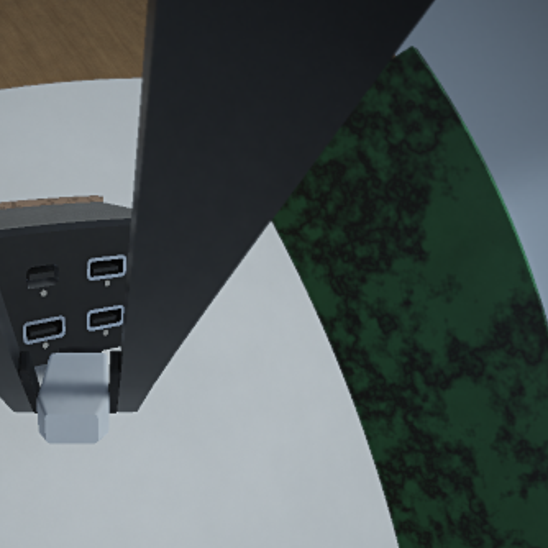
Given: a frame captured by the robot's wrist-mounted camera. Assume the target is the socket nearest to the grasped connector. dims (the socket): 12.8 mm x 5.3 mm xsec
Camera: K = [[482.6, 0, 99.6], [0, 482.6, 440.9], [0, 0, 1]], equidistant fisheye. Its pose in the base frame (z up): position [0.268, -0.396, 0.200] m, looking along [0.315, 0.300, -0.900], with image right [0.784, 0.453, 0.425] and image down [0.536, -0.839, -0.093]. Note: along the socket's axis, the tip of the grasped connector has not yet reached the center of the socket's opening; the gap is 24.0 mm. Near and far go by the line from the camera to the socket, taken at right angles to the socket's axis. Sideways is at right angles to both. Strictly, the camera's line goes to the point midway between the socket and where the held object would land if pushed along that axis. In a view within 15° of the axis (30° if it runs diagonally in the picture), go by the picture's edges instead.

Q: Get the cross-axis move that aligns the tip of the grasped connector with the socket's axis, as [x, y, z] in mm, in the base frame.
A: [0.4, -0.4, -0.4]
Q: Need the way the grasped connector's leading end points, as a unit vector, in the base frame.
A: [0.02, 0.67, -0.74]
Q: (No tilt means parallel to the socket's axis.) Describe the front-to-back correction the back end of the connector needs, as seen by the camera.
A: Leaning away from the camera
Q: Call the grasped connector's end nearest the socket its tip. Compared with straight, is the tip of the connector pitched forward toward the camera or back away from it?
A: The tip is pitched back away from the camera.
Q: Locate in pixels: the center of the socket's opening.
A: (44, 329)
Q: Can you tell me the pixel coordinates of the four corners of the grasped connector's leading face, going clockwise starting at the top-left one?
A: (59, 347), (101, 347), (101, 361), (59, 362)
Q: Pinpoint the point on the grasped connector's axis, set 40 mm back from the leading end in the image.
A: (73, 415)
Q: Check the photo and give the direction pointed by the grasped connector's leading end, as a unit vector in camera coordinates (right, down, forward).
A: [0.00, -0.48, 0.88]
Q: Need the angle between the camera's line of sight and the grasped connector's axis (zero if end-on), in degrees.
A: 19°
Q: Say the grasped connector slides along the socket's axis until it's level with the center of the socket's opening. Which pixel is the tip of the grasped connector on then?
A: (44, 327)
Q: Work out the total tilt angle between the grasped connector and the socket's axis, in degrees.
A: 32°
